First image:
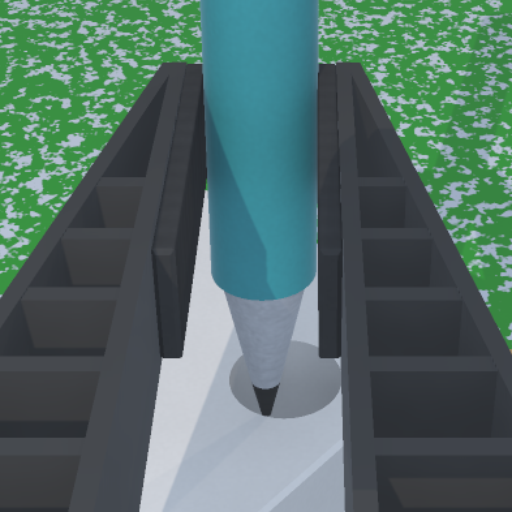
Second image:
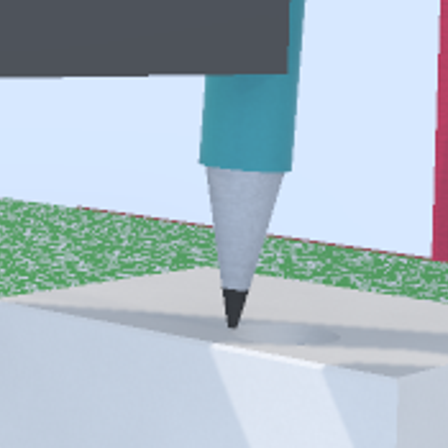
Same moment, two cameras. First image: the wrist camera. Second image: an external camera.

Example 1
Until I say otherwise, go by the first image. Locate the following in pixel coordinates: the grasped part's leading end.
(266, 413)
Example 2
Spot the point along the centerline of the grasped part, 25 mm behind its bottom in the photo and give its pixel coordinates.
(264, 273)
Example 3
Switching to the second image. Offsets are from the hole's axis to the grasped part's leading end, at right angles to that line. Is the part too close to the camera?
No.
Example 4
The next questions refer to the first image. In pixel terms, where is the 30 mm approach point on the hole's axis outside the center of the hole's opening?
(283, 217)
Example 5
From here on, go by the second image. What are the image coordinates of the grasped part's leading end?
(232, 327)
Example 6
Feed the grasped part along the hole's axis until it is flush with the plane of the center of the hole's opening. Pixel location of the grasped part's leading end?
(232, 328)
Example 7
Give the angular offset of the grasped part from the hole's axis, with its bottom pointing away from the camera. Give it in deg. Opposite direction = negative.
0.0
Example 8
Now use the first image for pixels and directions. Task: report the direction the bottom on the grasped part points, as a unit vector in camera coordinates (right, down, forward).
[0.00, 0.88, 0.47]
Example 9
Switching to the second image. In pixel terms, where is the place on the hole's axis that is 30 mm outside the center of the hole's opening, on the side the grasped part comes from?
(289, 143)
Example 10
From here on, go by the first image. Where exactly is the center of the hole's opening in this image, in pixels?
(285, 377)
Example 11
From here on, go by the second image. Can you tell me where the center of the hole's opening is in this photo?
(283, 333)
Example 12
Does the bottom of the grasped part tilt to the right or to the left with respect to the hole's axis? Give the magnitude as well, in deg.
2.8 degrees left
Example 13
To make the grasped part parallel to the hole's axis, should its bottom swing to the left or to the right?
right
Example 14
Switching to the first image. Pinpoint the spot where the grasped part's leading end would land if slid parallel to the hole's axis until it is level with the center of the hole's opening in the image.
(266, 413)
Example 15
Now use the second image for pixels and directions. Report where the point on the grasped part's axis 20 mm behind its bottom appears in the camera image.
(242, 202)
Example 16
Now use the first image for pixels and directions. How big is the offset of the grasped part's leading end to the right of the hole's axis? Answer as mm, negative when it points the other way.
-3.0
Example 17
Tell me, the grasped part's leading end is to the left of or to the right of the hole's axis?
left
